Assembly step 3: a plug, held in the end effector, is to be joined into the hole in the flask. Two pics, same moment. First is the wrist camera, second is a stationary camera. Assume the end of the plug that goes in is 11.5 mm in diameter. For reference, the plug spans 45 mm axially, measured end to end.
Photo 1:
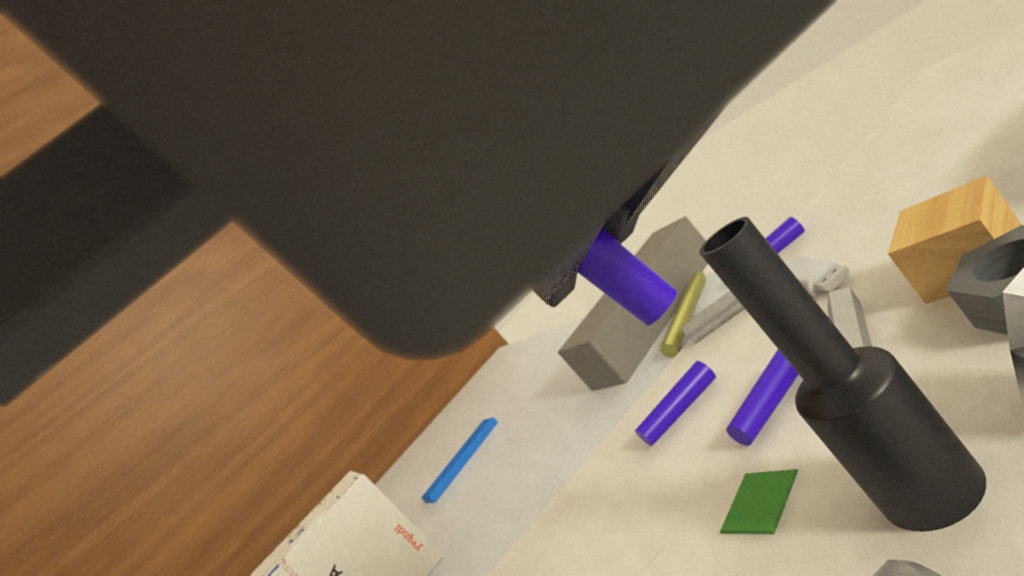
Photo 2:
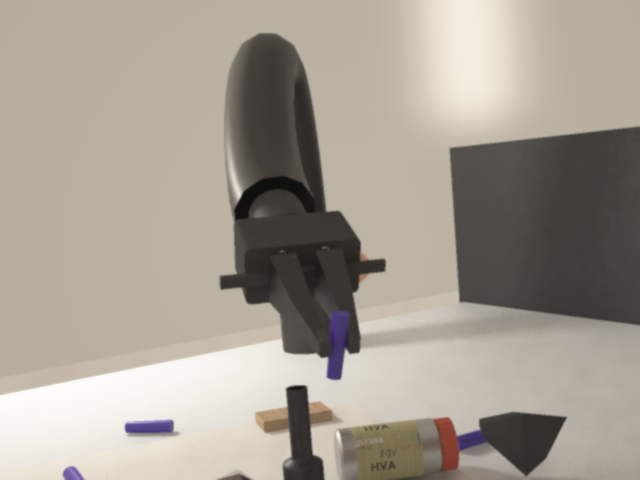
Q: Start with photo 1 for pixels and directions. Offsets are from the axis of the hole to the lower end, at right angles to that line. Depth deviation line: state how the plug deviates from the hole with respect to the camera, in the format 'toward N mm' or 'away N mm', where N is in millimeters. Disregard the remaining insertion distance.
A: toward 18.9 mm
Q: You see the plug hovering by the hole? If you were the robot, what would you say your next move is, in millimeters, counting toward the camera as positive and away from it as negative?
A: -18.9 mm
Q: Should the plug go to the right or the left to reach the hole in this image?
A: The right
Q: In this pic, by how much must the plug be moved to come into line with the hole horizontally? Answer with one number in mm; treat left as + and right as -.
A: -22.0 mm
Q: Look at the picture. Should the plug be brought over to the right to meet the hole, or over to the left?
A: right
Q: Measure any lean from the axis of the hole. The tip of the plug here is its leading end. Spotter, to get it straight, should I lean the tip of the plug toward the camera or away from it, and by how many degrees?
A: Away from the camera, 4°
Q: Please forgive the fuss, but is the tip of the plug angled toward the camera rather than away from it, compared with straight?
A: Yes
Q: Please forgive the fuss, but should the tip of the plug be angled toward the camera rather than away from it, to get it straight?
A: No
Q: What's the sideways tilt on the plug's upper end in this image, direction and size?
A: Left, 11°
